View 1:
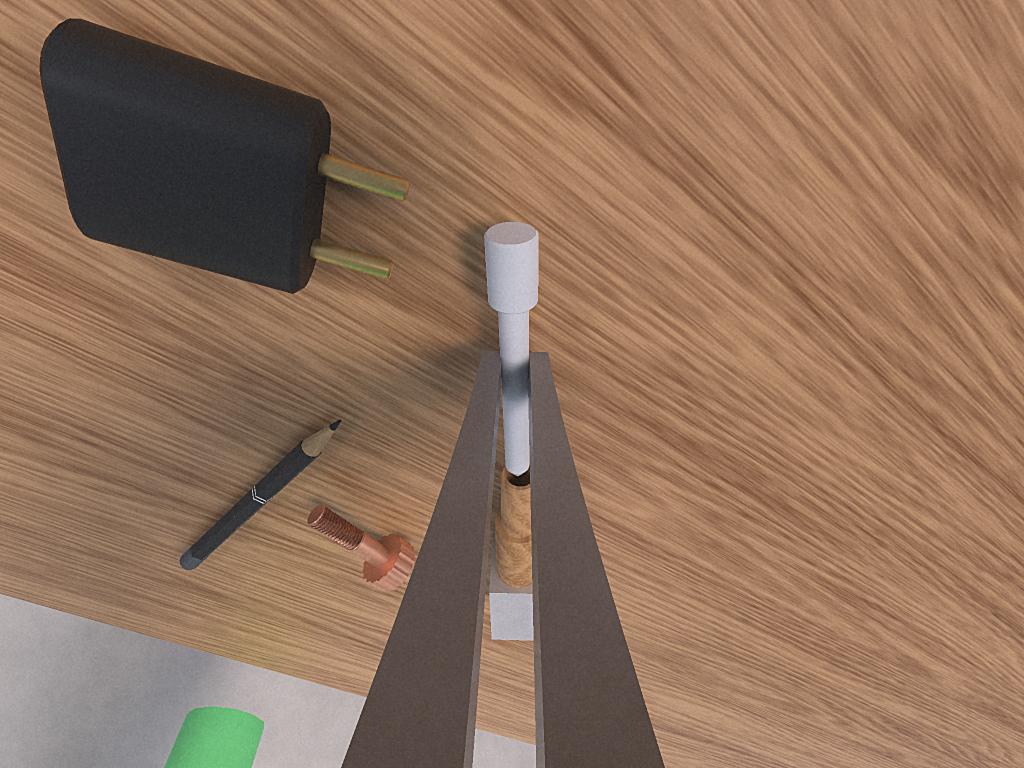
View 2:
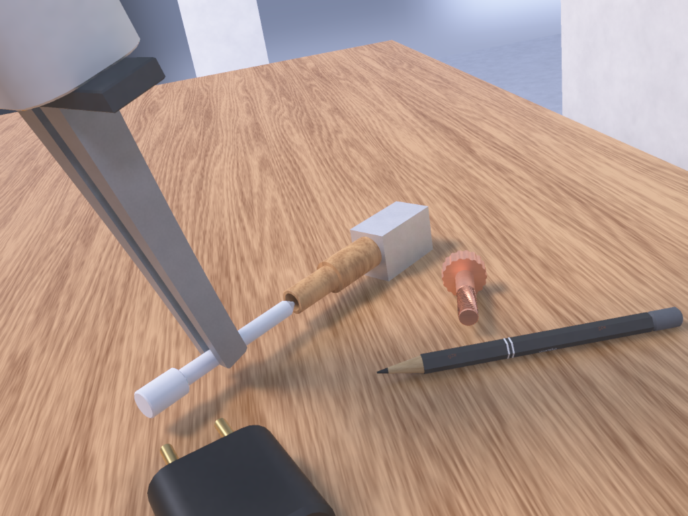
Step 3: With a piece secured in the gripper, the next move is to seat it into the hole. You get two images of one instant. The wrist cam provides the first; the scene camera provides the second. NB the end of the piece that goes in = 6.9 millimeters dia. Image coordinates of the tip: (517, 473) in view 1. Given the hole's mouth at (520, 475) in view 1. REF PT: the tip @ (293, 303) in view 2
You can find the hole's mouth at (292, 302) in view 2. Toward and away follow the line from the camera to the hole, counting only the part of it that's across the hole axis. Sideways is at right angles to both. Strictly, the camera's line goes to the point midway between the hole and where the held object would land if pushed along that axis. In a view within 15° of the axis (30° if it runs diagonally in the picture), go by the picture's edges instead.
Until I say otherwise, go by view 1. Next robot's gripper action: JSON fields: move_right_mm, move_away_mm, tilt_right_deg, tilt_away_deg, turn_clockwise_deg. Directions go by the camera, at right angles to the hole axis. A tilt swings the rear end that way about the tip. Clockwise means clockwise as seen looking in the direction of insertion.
{"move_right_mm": 0.8, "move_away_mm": -0.4, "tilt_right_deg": 2, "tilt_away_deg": 0, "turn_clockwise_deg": 0}
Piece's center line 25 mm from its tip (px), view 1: (516, 413)
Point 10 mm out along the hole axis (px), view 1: (520, 452)
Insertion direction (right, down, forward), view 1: [0.00, 0.75, 0.66]
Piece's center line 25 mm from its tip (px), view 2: (250, 332)
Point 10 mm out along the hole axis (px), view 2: (275, 313)
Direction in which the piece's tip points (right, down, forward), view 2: [0.63, -0.42, 0.65]
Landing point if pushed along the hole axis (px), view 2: (293, 303)
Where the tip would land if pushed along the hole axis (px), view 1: (517, 474)
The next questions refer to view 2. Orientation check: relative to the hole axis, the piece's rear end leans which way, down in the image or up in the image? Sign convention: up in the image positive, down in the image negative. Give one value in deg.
-1
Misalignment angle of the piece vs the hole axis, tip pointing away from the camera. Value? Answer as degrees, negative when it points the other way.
1
